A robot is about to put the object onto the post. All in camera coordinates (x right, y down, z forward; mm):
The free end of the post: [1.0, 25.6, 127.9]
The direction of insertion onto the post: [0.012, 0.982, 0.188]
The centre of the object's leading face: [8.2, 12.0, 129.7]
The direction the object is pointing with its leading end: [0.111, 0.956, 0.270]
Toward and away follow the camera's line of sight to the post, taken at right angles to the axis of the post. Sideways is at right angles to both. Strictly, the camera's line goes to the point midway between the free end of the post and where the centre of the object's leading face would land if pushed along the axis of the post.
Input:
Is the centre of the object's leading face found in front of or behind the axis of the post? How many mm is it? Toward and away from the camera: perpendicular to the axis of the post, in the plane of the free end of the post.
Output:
4.6 mm behind
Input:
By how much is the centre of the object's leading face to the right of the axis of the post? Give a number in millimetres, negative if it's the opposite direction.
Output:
7.2
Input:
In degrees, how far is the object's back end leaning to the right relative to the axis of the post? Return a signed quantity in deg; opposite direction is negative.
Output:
-6
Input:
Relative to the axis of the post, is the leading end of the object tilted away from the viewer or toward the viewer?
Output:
Away
